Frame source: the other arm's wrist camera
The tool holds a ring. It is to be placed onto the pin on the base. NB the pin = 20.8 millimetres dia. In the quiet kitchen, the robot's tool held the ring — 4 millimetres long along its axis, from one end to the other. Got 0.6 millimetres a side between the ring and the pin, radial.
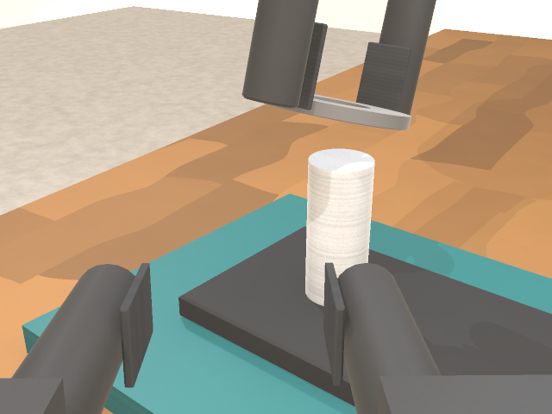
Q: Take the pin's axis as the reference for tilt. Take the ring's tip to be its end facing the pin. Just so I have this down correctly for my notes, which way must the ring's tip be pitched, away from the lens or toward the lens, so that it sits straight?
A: Away
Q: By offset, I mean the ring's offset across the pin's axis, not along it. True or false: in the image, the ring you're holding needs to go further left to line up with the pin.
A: False
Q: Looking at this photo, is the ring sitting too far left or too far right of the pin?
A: It's sitting too far left.
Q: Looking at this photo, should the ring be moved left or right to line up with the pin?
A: It should be moved right.
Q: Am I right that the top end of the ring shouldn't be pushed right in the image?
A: Yes
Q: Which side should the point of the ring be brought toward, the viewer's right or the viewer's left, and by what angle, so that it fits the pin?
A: The viewer's right, 9.3°
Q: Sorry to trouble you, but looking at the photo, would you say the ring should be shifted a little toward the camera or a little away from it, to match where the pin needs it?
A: toward
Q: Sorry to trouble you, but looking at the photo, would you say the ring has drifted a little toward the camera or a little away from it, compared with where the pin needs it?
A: away
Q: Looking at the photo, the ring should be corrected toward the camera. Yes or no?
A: Yes
